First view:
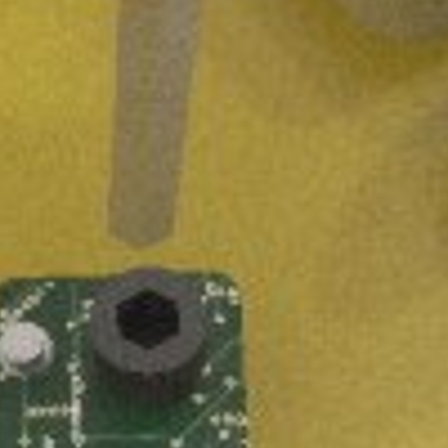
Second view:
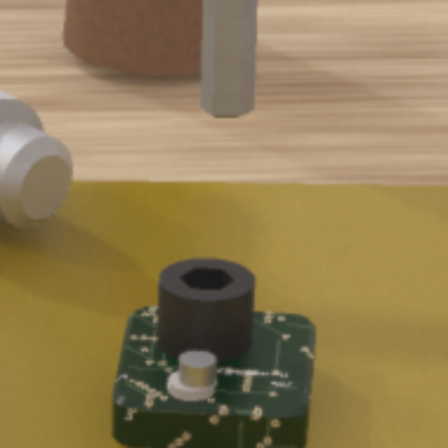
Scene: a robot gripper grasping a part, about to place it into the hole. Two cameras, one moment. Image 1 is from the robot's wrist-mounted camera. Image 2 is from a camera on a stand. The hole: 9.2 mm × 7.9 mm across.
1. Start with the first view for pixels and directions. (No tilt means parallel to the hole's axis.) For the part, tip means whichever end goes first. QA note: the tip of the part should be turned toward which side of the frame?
Right
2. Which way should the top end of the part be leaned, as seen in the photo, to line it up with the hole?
Left
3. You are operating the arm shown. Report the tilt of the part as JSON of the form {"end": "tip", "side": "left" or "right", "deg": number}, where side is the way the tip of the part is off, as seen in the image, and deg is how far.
{"end": "tip", "side": "left", "deg": 5}
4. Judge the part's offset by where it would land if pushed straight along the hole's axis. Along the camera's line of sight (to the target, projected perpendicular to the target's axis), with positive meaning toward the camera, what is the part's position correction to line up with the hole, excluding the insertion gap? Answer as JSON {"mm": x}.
{"mm": -2.0}
